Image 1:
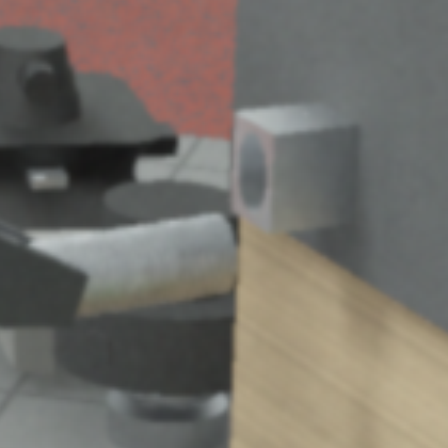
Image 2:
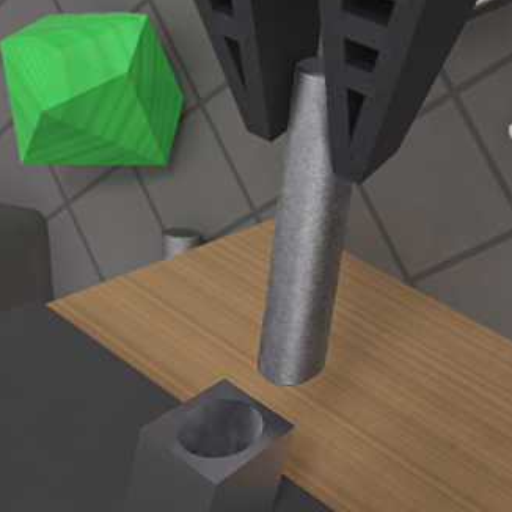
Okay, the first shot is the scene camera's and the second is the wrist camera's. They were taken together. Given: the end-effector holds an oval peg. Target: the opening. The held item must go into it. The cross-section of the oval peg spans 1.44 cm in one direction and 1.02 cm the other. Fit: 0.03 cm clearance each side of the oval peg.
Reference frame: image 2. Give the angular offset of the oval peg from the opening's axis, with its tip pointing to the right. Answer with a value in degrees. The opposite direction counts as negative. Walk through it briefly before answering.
Tip at [291, 363]
30 mm back along its center line: [316, 186]
If it were straight, that would be at [338, 193]
The difference has a component of 22.6 px to the left
At about 6.76 px/mm, that's 22.6 / 6.76 = 3.3 mm
Its rear end leans asin(3.3 / 30) = 6° that way, so its tip points to the right
Answer: +6

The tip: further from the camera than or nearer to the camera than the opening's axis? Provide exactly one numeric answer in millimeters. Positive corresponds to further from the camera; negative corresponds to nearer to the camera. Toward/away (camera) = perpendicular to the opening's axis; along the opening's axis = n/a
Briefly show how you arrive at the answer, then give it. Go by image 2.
Image 2: tip at [291, 363], opening at [220, 427]
Image 1: tip at [222, 253], opening at [252, 172]
Let g be the gap along the axis, d the offset away from image 2's camera, and s the offset to the right in image 2
s ≈ 7.9 mm
In image 2 it looks 11.7 mm out along the axis: 0.78 g + 0.62 d - 0.02 s = 11.7
In image 1 it looks 13.7 mm across the axis (down is positive): 0.99 d + 0.16 s = 13.7
Solving: g = 5.2 mm, d = 12.6 mm
Answer: +12.6

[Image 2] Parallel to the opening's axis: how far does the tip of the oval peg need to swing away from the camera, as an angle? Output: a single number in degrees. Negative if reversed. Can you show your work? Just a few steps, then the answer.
Tip at [291, 363]
30 mm back along its center line: [316, 186]
If it were straight, that would be at [338, 193]
The difference has a component of 2.7 px further from the camera
At about 2.55 px/mm, that's 2.7 / 2.55 = 1.1 mm
Its rear end leans asin(1.1 / 30) = 2° that way, so its tip points nearer to the camera
Answer: +2

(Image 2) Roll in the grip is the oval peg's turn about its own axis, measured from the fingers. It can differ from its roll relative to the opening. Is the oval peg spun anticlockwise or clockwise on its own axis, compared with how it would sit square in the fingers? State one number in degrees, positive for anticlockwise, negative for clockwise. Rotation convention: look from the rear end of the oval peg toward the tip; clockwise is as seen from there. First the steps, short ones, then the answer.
Across its tip, its midline runs from [265, 354] to [318, 372]
Square in the fingers, that would run from [268, 351] to [315, 375]
So it's rolled about 13° anticlockwise
Answer: +13

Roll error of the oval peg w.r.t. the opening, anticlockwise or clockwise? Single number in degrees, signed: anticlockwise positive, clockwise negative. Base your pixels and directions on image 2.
+13

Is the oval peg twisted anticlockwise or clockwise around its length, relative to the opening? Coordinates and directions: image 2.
anticlockwise
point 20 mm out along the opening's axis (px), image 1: [155, 184]
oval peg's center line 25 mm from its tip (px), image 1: [109, 271]
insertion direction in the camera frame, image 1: [0.85, -0.21, 0.49]
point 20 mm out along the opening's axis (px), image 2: [250, 310]
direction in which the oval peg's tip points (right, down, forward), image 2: [-0.14, 0.95, 0.28]
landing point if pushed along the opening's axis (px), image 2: [284, 390]
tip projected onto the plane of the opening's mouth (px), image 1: [246, 250]
